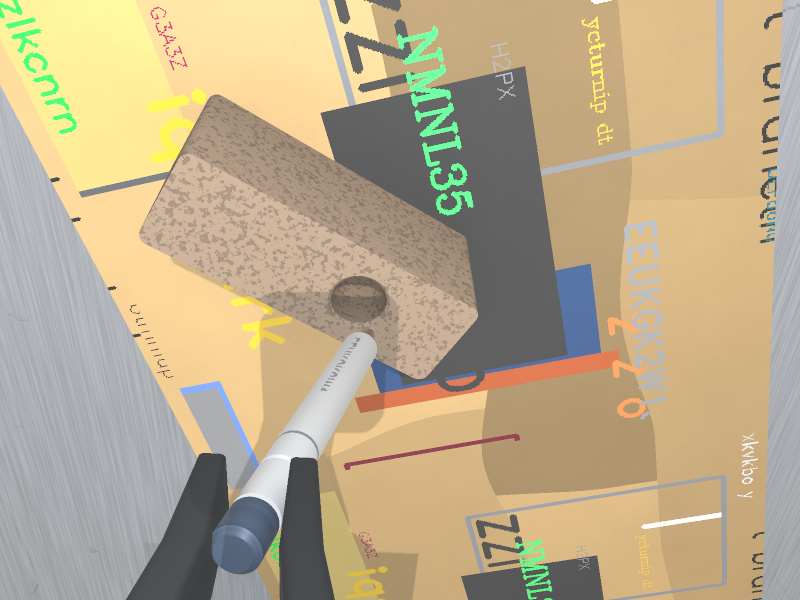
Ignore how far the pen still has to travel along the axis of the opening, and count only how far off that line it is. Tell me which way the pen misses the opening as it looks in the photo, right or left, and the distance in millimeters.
Right, 3.7 millimeters
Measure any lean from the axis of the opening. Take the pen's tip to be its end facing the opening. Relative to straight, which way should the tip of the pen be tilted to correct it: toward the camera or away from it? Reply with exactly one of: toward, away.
toward
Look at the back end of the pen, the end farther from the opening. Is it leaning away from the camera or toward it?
Toward it
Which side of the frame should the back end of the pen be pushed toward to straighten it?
Right
